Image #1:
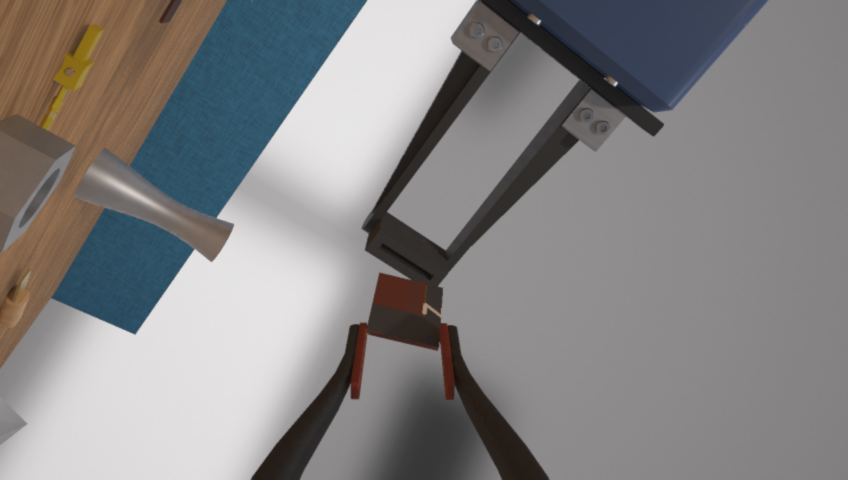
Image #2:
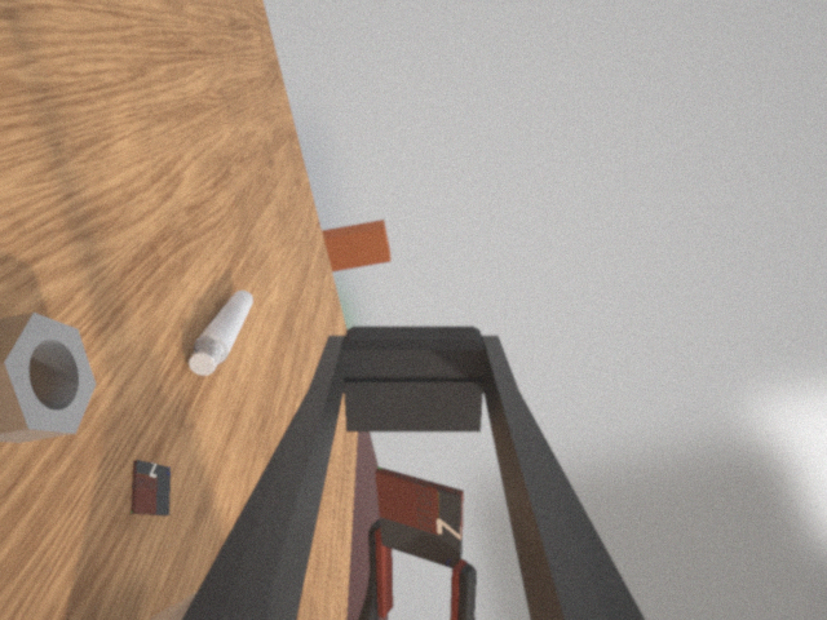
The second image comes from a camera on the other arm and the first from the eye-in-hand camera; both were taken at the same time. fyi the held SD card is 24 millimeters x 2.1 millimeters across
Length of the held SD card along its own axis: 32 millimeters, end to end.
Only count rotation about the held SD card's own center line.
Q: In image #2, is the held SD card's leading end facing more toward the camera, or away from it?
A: toward

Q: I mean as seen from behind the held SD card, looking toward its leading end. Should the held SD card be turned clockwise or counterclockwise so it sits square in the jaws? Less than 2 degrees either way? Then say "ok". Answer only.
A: counterclockwise

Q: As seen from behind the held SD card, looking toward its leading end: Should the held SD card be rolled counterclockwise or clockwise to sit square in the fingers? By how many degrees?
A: counterclockwise, 12 degrees

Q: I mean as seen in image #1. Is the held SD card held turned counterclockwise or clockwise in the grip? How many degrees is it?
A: clockwise, 12 degrees

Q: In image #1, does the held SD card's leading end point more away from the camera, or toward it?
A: away
